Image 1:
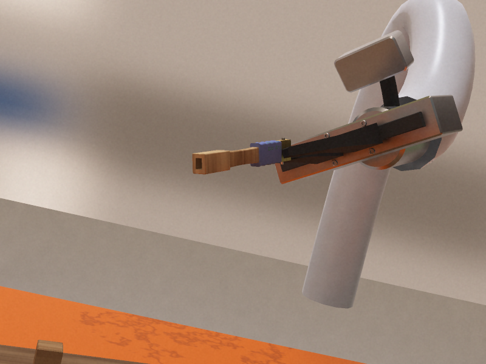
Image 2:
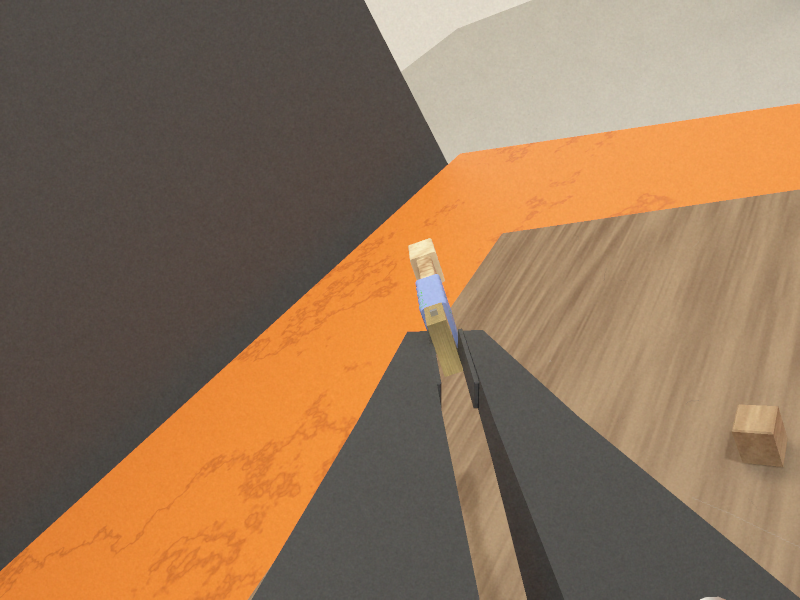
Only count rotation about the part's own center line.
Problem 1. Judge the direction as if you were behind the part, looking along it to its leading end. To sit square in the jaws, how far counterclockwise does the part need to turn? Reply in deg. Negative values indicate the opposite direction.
-18
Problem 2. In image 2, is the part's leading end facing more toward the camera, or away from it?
away
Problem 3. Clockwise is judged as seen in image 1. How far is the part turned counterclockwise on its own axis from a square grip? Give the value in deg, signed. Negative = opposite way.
-18
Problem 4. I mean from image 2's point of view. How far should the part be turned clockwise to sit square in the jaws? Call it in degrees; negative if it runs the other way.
18
